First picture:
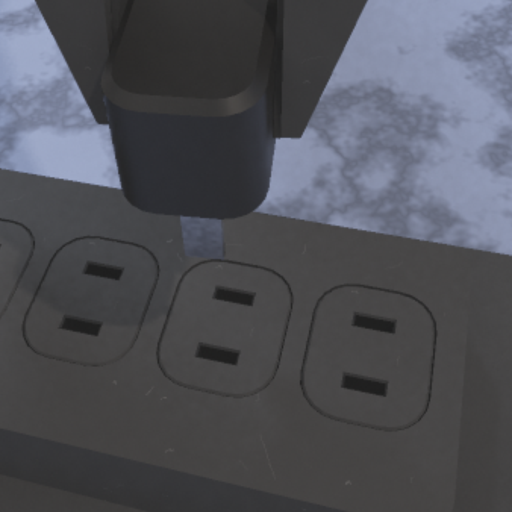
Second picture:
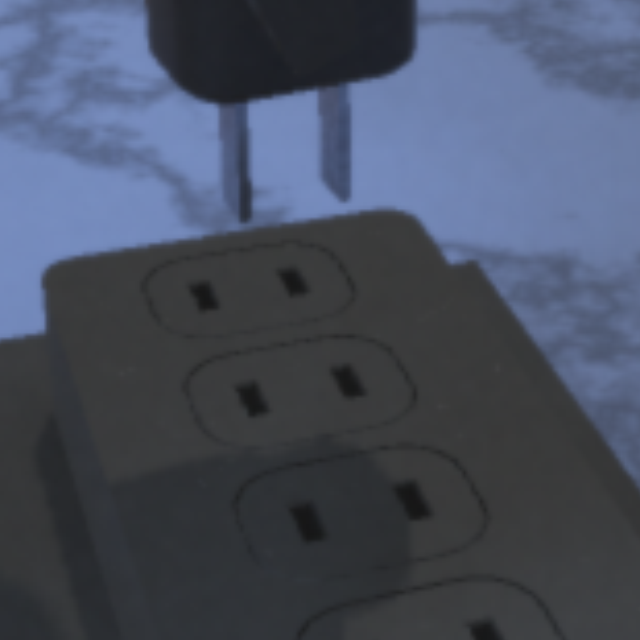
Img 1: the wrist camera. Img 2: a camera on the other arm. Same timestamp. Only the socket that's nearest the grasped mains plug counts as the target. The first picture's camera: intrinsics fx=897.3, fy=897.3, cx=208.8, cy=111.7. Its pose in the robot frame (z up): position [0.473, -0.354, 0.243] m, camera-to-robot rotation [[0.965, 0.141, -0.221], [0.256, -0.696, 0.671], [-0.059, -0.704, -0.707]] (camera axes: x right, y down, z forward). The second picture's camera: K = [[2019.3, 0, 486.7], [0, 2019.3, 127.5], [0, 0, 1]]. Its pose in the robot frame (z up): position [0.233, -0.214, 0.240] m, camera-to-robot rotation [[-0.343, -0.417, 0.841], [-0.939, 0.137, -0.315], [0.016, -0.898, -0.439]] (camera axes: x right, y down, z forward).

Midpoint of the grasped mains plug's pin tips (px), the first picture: (211, 224)
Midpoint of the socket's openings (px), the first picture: (226, 323)
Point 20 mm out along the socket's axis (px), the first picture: (220, 261)
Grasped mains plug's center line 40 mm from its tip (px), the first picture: (194, 41)
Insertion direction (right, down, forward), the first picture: [0.06, 0.70, 0.71]
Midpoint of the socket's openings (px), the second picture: (300, 389)
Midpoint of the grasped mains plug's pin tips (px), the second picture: (287, 201)
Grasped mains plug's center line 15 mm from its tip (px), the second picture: (283, 89)
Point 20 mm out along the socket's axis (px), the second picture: (296, 253)
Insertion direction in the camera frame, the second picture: [-0.02, 0.90, 0.44]
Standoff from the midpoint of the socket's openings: 28 mm
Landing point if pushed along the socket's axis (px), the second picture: (293, 397)
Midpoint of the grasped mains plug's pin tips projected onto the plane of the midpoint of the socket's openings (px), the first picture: (219, 316)
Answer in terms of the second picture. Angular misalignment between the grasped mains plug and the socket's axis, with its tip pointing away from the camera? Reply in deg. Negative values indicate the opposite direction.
0
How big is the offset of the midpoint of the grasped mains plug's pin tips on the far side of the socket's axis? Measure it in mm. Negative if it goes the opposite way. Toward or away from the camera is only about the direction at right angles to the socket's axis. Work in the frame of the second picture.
-2
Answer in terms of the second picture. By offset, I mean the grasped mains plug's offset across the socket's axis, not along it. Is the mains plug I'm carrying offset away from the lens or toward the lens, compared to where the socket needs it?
It's offset toward the lens.
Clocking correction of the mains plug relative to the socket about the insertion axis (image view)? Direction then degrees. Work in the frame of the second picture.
CW 6 deg
